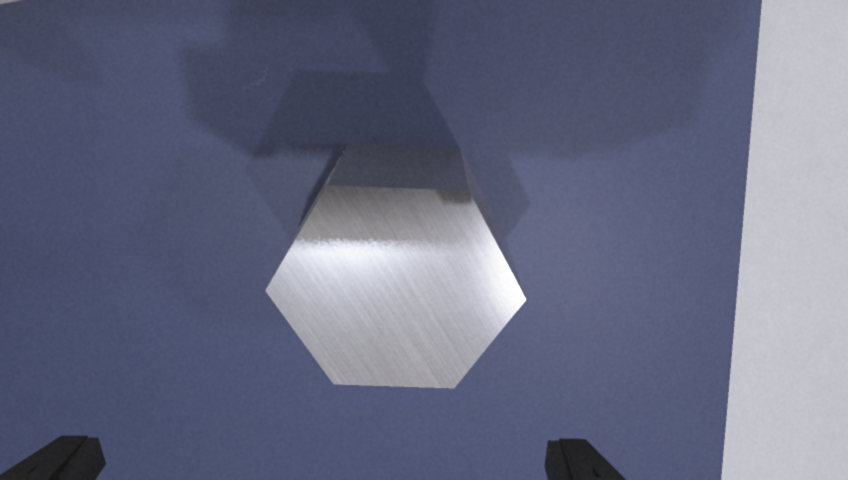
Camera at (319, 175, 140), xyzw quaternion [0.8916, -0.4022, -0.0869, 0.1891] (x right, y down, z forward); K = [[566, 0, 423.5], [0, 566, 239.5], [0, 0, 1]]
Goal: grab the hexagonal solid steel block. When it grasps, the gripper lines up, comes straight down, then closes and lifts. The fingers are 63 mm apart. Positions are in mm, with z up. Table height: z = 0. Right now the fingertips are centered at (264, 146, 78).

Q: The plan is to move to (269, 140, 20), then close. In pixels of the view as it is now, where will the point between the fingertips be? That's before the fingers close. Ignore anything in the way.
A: (400, 270)

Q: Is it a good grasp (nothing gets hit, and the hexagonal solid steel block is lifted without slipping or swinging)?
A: Yes
